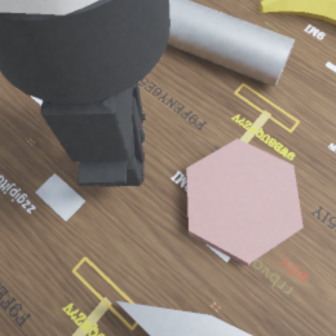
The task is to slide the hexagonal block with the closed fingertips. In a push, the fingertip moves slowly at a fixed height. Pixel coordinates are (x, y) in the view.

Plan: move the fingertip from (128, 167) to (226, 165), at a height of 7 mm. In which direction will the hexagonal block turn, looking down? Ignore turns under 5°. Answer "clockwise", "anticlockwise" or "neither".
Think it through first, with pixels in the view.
In the view, it goes mostly right.
The center of mass is at (241, 199).
The push's line passes above the center of mass.
Pushing right, above the center of mass, turns it clockwise.
Answer: clockwise
